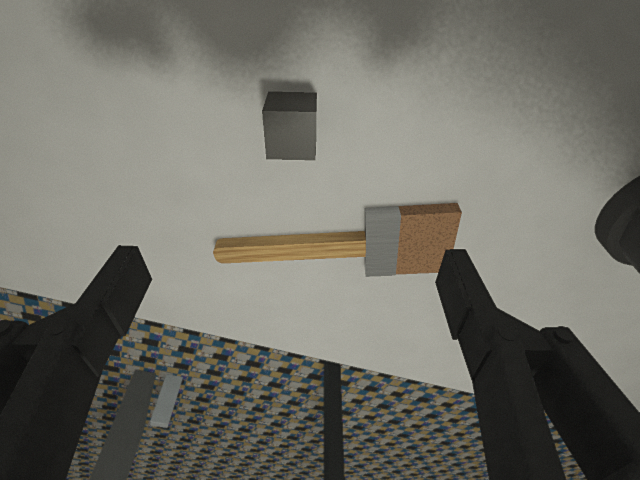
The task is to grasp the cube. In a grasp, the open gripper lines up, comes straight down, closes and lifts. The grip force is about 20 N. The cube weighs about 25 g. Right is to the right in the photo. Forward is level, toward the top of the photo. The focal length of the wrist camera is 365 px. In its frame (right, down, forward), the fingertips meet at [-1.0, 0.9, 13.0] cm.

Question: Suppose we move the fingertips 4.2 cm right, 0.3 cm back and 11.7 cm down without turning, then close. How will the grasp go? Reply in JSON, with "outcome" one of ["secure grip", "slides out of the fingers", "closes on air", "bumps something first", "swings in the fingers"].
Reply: {"outcome": "bumps something first"}

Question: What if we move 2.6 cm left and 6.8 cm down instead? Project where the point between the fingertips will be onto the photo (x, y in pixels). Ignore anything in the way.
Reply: [248, 166]

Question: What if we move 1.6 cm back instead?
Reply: [294, 293]

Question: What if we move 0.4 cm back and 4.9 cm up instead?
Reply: [281, 406]

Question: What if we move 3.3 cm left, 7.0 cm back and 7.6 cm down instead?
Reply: [255, 256]

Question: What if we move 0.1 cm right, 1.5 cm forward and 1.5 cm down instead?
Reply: [295, 206]

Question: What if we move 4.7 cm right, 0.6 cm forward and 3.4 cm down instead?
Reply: [410, 196]

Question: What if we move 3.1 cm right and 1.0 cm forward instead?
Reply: [383, 245]

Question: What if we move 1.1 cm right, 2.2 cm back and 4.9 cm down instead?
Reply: [323, 225]
